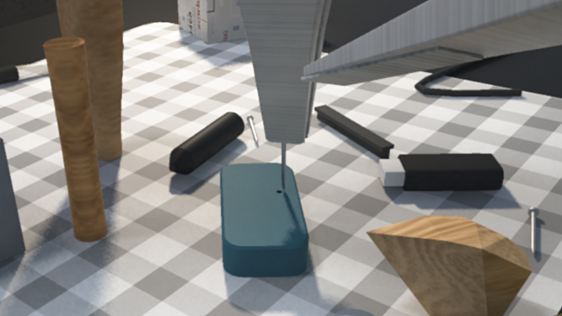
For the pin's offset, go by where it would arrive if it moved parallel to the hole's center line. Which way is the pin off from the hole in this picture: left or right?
right
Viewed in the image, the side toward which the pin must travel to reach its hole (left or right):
Left
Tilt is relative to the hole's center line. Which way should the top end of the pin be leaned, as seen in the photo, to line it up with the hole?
Right
